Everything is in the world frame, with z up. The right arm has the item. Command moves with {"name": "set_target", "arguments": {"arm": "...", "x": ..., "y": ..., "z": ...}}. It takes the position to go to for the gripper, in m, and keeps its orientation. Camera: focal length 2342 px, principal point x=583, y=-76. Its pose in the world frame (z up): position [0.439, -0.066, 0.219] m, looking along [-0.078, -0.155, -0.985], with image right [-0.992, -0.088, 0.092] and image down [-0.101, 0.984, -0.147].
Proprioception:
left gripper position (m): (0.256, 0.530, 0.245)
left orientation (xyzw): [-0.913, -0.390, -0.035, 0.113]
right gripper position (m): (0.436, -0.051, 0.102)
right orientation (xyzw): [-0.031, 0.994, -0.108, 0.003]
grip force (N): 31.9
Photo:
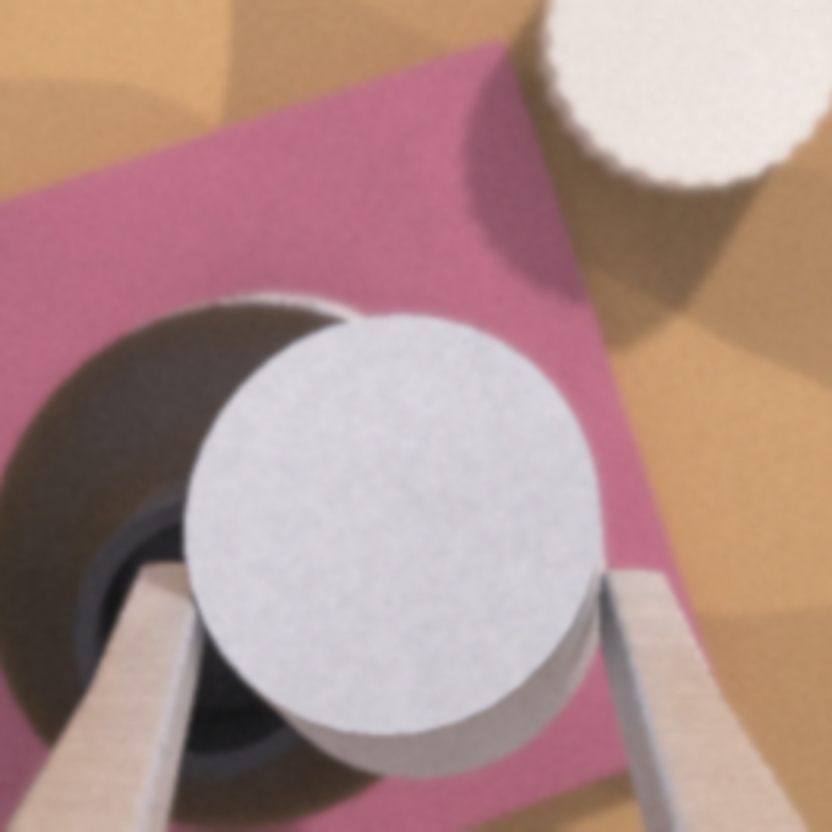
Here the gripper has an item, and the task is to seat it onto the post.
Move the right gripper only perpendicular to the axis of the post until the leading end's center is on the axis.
{"name": "set_target", "arguments": {"arm": "right", "x": 0.447, "y": -0.047, "z": 0.102}}

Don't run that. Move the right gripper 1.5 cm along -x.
{"name": "set_target", "arguments": {"arm": "right", "x": 0.421, "y": -0.051, "z": 0.102}}

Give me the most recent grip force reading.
31.9 N
